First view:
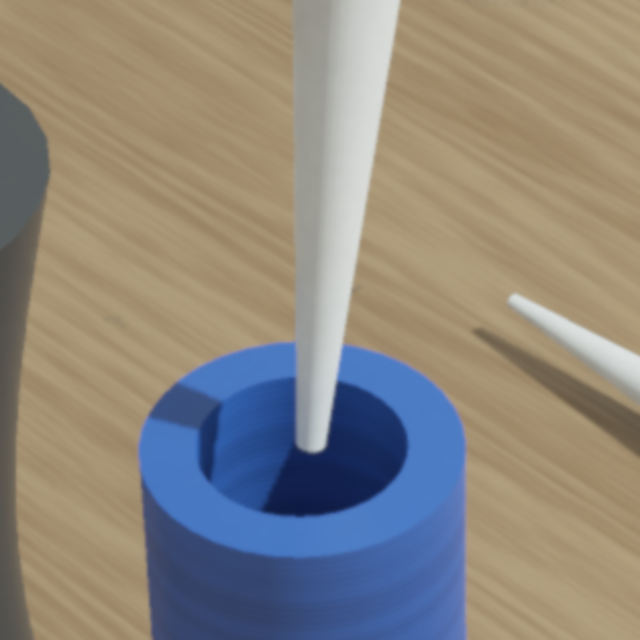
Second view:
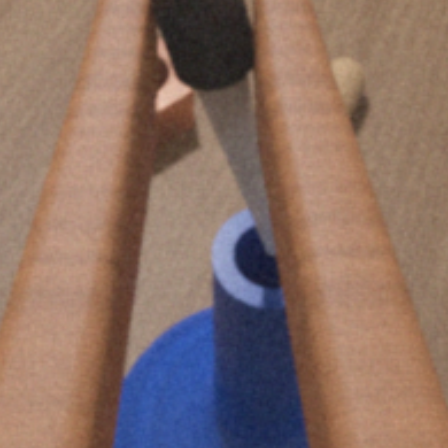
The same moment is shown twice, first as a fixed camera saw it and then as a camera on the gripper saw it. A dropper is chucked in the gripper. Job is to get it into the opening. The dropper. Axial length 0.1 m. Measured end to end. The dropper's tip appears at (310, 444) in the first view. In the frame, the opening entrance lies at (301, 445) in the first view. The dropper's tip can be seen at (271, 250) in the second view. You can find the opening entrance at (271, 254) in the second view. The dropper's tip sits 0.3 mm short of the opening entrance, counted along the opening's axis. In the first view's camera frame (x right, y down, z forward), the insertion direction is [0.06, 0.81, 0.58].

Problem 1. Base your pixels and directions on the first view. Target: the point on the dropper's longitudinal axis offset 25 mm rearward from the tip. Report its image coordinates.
(342, 41)
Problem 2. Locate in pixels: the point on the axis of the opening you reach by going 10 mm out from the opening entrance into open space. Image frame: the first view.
(296, 307)
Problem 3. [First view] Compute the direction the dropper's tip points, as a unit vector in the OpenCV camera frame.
[-0.04, 0.90, 0.43]
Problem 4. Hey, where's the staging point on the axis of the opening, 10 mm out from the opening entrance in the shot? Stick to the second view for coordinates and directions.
(273, 215)
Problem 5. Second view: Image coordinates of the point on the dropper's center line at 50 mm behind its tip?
(203, 19)
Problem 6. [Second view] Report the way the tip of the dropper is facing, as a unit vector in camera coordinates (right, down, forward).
[0.20, 0.75, 0.63]
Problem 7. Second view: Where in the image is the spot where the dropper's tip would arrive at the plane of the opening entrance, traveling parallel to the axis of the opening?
(271, 251)
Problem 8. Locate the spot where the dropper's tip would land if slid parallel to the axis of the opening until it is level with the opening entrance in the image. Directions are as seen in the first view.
(310, 448)
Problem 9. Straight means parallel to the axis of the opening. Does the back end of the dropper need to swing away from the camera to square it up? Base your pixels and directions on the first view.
No
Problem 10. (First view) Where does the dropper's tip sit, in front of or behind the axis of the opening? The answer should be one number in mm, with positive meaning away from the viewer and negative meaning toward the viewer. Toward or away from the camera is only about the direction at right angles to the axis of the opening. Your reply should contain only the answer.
-0.3
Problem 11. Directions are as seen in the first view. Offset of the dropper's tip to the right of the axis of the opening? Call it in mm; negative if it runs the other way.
+0.5
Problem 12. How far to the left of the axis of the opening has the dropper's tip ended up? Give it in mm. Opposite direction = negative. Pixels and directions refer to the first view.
-0.5
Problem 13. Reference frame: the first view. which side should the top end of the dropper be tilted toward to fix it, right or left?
left
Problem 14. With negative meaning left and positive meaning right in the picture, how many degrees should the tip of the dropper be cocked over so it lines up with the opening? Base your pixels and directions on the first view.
6°
